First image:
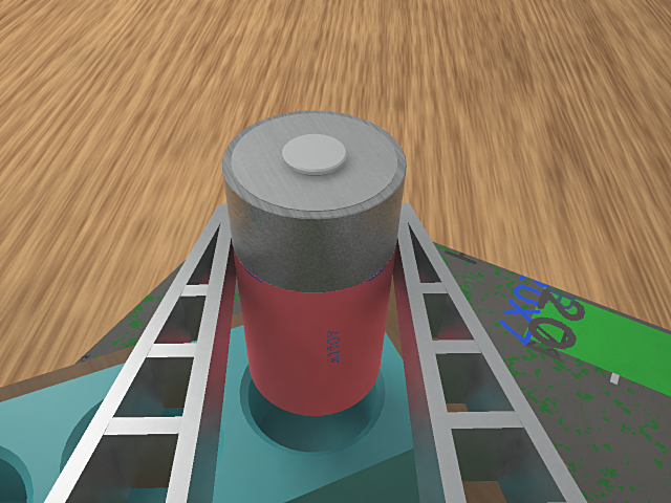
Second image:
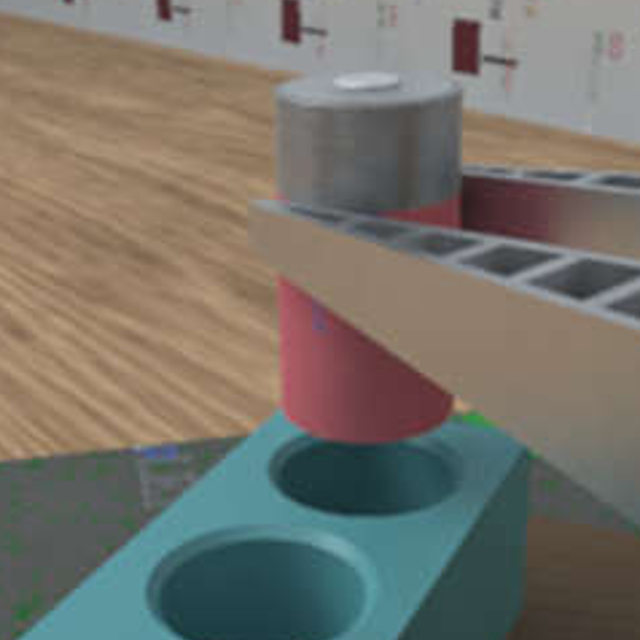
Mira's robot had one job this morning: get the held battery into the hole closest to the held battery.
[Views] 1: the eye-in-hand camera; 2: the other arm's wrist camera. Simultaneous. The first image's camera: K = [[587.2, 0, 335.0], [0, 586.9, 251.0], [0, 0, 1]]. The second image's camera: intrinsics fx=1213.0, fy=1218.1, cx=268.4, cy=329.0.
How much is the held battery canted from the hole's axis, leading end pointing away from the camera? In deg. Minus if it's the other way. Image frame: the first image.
0

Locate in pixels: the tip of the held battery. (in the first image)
(315, 357)

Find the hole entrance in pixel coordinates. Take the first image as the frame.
(312, 387)

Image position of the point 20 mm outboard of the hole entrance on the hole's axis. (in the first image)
(312, 341)

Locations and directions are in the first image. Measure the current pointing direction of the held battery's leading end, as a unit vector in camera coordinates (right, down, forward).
[-0.02, 0.72, 0.70]

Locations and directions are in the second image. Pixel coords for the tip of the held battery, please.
(367, 405)

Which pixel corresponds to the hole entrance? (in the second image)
(365, 467)

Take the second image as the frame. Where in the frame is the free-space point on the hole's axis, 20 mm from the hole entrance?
(365, 373)

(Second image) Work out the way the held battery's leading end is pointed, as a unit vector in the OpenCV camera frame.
[0.03, 0.93, 0.36]

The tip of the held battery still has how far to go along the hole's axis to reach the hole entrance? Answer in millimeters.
12.9 mm

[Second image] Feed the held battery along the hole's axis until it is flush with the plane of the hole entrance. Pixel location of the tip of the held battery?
(367, 465)

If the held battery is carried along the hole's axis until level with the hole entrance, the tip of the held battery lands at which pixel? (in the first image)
(315, 386)
